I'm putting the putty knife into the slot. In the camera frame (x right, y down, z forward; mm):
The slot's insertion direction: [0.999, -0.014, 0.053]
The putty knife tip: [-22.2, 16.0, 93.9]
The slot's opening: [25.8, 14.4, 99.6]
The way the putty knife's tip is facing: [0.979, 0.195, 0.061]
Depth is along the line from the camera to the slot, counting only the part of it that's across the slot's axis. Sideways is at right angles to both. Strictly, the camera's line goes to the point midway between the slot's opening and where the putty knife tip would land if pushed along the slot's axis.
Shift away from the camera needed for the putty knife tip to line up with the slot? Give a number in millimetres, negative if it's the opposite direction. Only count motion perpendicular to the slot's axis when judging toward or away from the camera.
3
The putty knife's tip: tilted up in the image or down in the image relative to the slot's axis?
down
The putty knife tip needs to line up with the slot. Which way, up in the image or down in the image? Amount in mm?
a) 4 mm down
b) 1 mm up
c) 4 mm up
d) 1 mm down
b
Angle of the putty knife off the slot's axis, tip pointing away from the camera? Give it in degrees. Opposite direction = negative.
2
